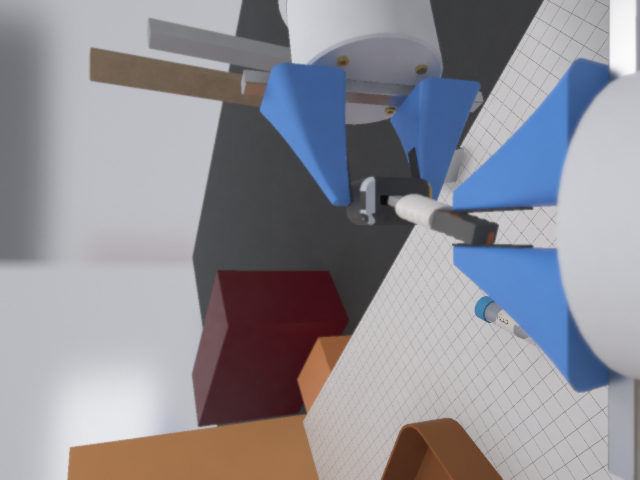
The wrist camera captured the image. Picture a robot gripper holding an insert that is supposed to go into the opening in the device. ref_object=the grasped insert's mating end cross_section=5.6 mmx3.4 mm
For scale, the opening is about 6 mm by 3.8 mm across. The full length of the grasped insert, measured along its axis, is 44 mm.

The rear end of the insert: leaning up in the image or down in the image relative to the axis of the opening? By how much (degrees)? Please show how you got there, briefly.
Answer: Tip at (394, 200)
30 mm back along its center line: (451, 221)
If it were straight, that would be at (439, 196)
The difference has a component of 27.2 px down in the image
At about 3.25 px/mm, that's 27.2 / 3.25 = 8.4 mm
Its rear end leans asin(8.4 / 30) = 16° that way, so its tip points up in the image
Final answer: down, 16 degrees

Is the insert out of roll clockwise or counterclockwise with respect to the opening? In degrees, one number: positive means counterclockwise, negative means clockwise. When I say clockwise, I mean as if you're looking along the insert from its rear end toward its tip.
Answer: -2

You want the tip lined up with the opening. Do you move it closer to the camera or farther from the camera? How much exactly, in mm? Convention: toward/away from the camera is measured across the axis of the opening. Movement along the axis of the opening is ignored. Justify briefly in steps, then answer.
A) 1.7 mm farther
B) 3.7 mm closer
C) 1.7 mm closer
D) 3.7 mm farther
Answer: Tip at (394, 200), opening at (387, 200)
Gap along the axis ≈ 2.3 mm
Pushed straight in, it lands at (391, 200)
Its miss has a component of 4.3 px farther from the camera
Scale that way ≈ 2.46 px/mm
Offset = 4.3 / 2.46 = 1.7 mm
Final answer: C

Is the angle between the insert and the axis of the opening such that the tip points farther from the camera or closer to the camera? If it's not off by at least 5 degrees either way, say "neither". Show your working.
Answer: Tip at (394, 200)
30 mm back along its center line: (451, 221)
If it were straight, that would be at (439, 196)
The difference has a component of 13.4 px farther from the camera
At about 2.84 px/mm, that's 13.4 / 2.84 = 4.7 mm
Its rear end leans asin(4.7 / 30) = 9° that way, so its tip points closer to the camera
Final answer: closer

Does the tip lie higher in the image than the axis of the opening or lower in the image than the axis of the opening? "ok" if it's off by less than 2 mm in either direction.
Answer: ok

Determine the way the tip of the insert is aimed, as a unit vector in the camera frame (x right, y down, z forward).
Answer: [-0.46, -0.29, 0.84]

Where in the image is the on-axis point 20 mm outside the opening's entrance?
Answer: (414, 197)

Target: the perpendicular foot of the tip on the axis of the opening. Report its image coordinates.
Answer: (390, 199)

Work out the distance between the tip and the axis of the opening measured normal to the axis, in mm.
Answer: 1.8 mm
